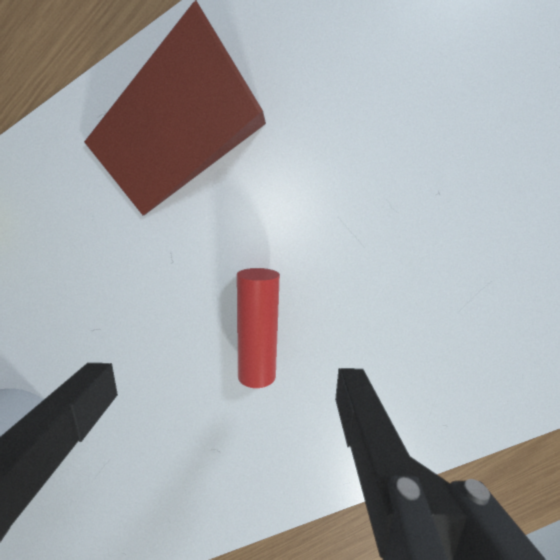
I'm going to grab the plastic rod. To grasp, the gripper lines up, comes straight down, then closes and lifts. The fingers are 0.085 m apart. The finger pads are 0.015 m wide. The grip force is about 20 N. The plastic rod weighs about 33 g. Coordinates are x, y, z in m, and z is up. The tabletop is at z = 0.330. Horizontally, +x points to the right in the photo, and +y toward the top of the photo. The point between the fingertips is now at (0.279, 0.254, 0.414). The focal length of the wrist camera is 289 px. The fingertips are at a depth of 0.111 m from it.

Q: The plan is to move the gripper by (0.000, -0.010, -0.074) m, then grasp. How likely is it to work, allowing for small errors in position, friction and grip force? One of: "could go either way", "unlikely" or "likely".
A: likely

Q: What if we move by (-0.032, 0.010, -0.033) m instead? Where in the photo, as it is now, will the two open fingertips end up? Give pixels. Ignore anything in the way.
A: (84, 317) and (260, 321)

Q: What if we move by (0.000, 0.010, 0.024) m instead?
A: (65, 401) and (353, 407)

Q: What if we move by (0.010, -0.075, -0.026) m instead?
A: (183, 464) and (337, 467)
